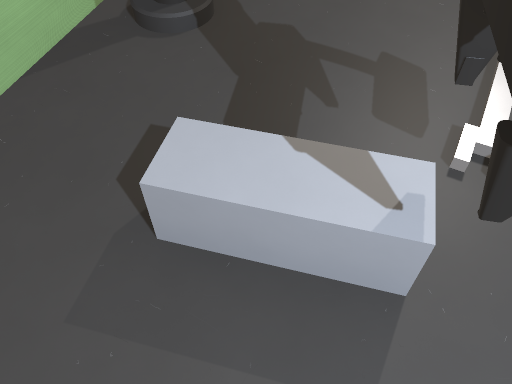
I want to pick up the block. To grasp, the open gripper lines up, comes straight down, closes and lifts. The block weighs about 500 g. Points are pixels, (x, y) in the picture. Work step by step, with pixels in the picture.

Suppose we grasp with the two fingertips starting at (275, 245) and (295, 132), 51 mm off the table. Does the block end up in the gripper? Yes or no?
Way in: clear.
The fingers overlap it by 6 mm from their tips.
Width at the pads: 60 mm
Once gripped, the pads press on it about 5° from head-on.
Weight: about 500 g
Center of mass: (287, 203), 2 mm horizontally from the middle of where it's gripped
The pads can hold that.
Answer: Yes
